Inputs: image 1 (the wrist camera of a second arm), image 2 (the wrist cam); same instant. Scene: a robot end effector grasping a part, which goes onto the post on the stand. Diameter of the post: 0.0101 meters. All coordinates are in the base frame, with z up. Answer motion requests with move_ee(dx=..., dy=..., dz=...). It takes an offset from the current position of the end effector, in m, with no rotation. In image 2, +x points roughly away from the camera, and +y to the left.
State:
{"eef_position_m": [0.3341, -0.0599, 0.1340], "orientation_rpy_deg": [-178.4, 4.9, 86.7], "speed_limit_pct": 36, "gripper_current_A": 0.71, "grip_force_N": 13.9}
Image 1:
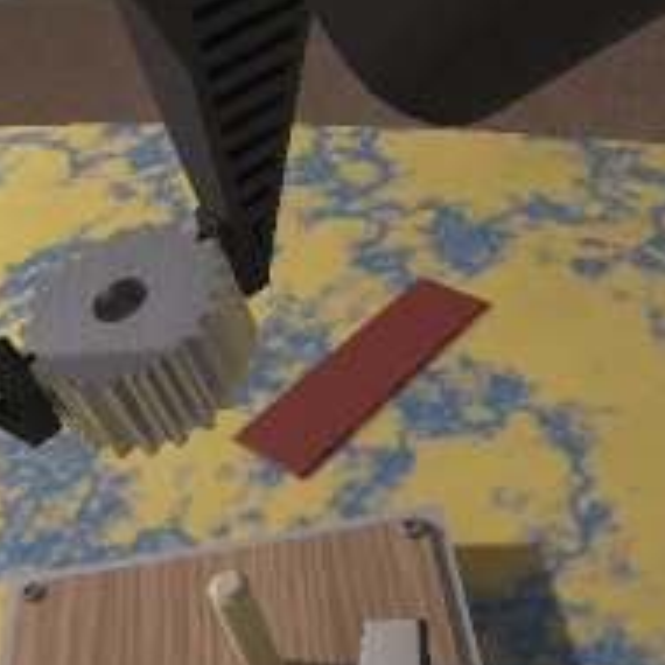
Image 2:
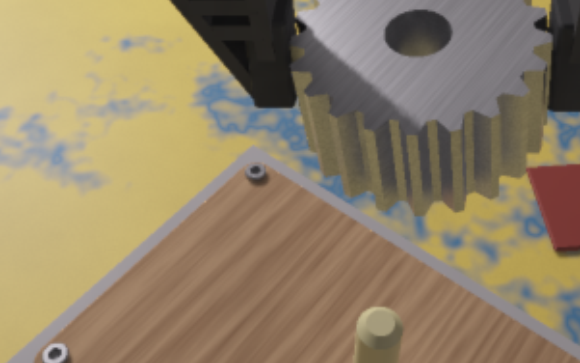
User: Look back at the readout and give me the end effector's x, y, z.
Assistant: [0.3341, -0.0599, 0.1340]

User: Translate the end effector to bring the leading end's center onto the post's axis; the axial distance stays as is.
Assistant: move_ee(dx=0.0001, dy=0.0033, dz=0.0000)

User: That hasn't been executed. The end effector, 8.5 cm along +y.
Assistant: move_ee(dx=0.0000, dy=0.0850, dz=0.0000)

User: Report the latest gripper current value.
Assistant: 0.71 A
